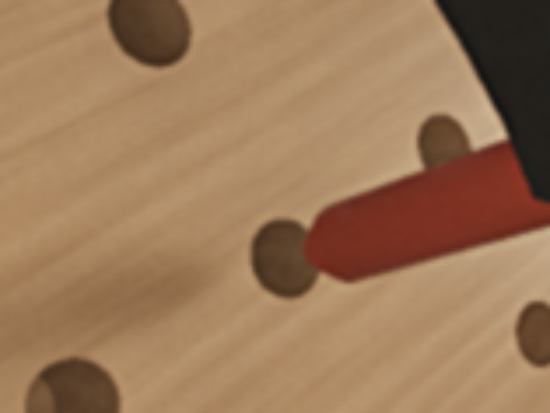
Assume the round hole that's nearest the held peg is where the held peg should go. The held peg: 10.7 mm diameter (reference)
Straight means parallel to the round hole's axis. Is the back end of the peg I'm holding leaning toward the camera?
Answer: Yes.

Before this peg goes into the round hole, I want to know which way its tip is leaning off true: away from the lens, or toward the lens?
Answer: Away from the lens

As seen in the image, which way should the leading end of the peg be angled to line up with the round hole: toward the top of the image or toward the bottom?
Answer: top

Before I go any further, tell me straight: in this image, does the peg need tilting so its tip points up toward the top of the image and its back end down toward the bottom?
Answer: Yes
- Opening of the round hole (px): (286,258)
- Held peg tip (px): (319,251)
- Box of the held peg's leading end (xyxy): [302, 233, 335, 269]
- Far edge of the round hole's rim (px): (320,251)
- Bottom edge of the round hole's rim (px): (295,298)
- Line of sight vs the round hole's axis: 34°

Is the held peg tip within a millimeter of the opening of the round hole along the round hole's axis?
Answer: No
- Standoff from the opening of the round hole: 8 mm
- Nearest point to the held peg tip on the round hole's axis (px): (319,251)
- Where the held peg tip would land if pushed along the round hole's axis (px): (286,258)
